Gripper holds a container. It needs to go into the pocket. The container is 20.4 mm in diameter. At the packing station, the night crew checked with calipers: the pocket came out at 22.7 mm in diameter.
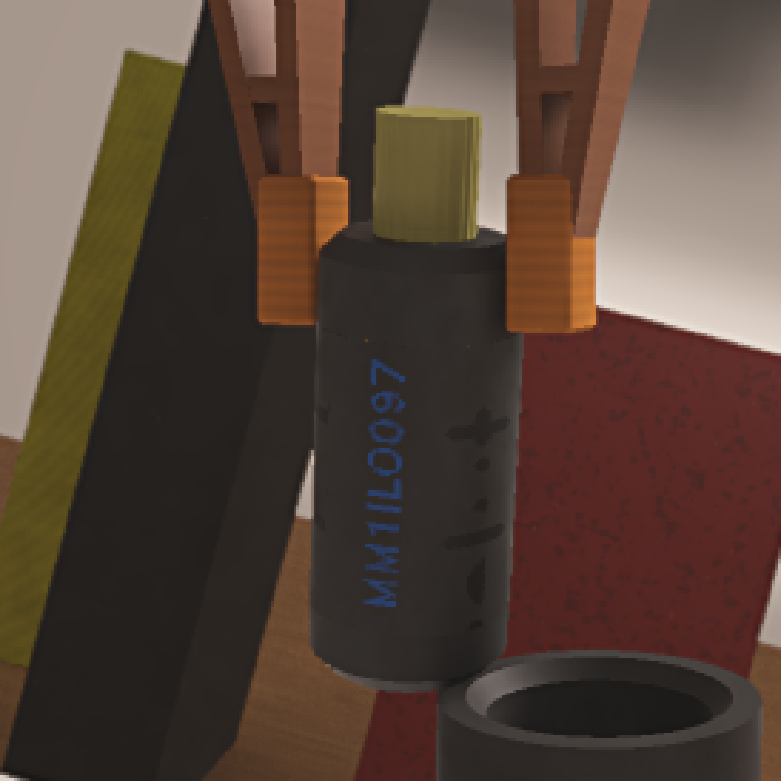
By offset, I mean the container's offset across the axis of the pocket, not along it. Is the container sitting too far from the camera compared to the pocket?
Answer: Yes
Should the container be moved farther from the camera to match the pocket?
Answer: No
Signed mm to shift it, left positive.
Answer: -19.5 mm
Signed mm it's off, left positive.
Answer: 19.5 mm
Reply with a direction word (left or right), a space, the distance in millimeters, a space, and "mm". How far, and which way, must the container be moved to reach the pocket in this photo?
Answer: right 19.5 mm
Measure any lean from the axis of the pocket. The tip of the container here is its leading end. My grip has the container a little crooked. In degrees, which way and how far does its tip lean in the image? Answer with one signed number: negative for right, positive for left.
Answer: 3°
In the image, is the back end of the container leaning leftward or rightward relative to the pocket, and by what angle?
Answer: Rightward, 3°
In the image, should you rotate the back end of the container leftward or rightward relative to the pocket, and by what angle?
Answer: Leftward, 3°
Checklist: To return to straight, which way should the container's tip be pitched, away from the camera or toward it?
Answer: The tip should be pitched 9° toward the camera.
